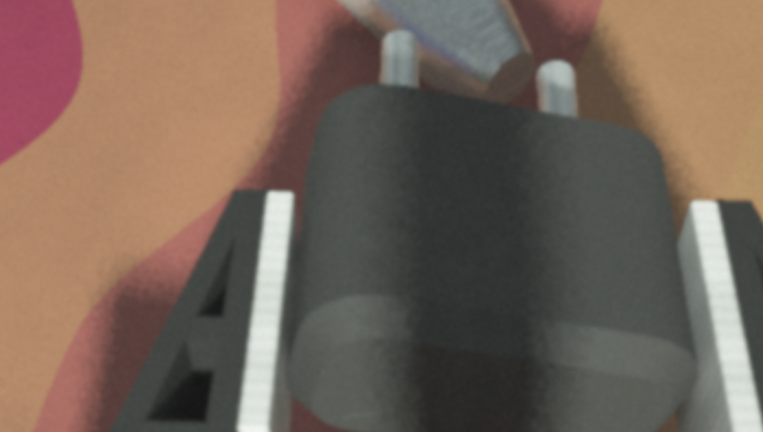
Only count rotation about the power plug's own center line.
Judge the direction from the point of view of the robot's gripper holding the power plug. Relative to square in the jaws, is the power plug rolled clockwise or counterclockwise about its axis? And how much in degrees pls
clockwise, 13°
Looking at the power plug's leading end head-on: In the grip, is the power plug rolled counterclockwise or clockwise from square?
counterclockwise
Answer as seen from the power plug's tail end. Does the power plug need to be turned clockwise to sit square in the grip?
no
